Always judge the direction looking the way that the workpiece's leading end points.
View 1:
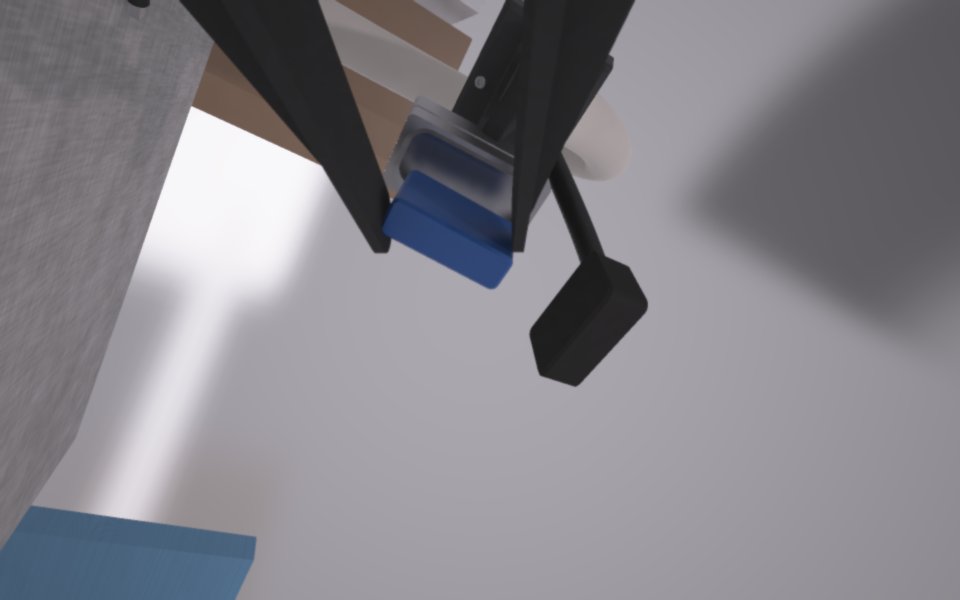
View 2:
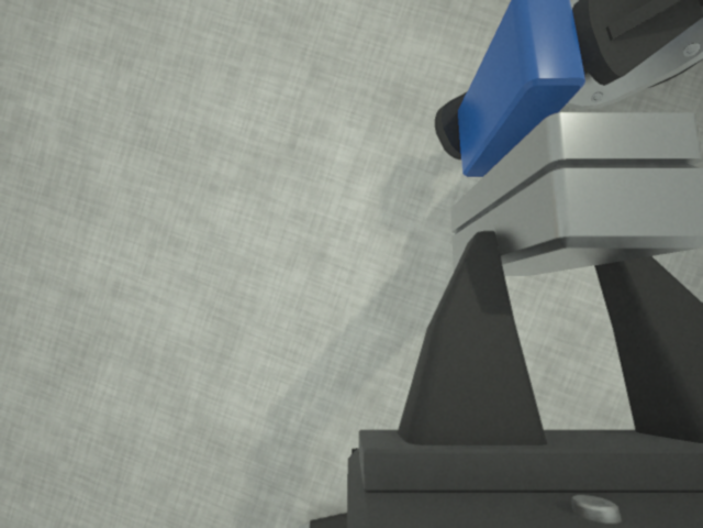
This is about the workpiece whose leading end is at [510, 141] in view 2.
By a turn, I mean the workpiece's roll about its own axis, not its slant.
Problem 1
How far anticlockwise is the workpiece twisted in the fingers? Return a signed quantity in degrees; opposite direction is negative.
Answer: -30
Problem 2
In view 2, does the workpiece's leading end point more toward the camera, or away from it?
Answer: toward
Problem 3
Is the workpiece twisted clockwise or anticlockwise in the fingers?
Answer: clockwise
